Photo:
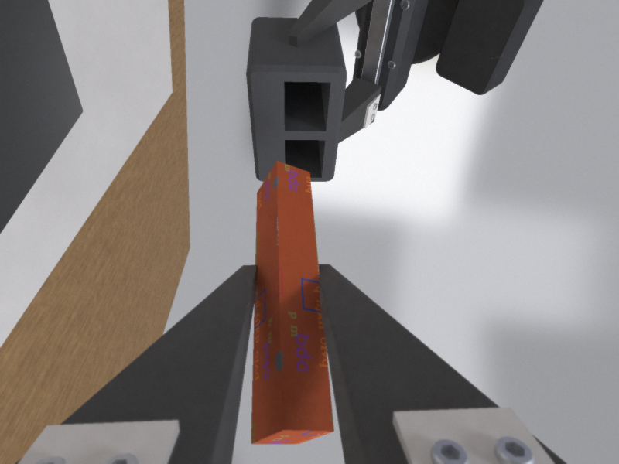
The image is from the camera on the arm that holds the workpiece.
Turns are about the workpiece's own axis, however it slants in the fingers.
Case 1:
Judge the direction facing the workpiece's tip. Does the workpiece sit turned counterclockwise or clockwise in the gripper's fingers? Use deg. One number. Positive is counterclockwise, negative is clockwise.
26

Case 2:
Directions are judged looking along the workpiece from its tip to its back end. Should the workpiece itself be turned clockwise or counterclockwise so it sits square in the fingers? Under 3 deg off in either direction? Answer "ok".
clockwise

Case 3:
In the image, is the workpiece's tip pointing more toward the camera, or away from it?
away

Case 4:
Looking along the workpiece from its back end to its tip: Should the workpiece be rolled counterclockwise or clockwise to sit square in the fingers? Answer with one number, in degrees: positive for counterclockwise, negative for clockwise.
26
